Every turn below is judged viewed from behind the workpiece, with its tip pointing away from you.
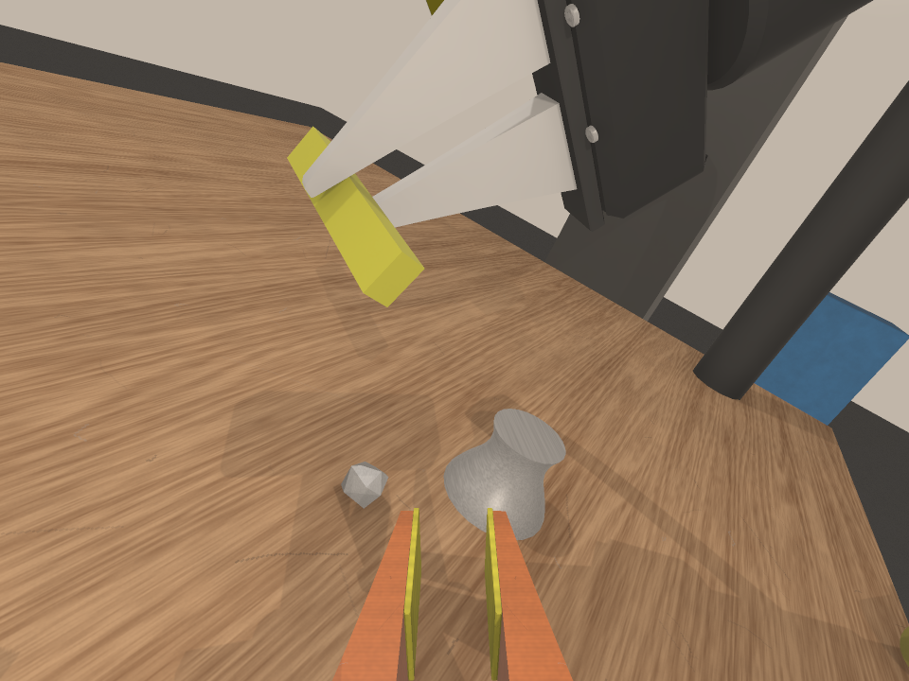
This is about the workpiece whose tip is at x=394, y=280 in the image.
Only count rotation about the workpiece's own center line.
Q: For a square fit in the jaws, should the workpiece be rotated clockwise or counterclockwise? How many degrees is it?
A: counterclockwise, 18°

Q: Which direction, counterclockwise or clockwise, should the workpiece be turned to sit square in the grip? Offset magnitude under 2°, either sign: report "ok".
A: counterclockwise
